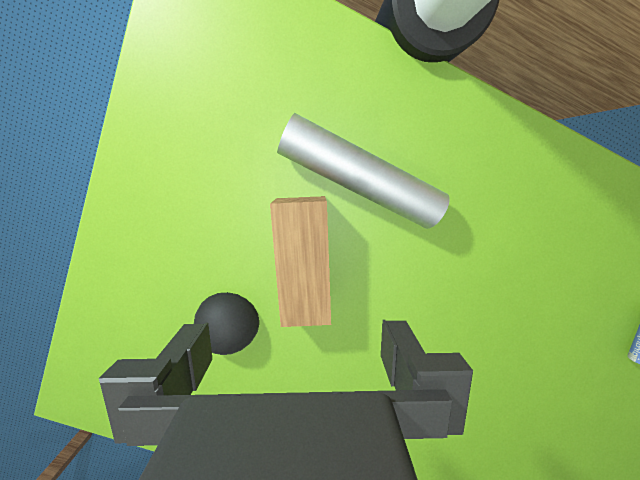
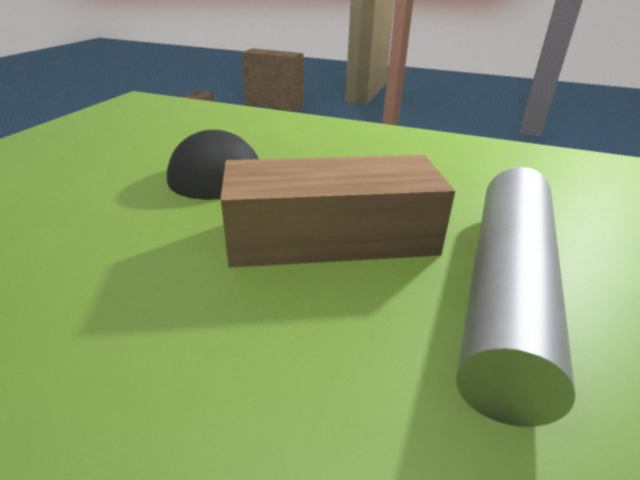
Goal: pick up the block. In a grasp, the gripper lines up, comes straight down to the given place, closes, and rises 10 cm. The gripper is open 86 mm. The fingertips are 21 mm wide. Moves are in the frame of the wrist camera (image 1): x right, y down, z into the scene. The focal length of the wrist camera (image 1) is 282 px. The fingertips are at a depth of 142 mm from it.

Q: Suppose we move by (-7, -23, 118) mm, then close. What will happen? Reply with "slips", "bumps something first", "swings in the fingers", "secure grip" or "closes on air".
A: closes on air

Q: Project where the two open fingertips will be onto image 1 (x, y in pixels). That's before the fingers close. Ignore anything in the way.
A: (252, 270) and (346, 269)

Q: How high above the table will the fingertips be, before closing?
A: 46 mm

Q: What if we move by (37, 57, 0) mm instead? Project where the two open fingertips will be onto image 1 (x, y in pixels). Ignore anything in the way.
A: (284, 454) and (454, 450)

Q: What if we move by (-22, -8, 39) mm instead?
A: (200, 305) and (334, 303)

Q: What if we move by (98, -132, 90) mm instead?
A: (372, 140) and (476, 140)
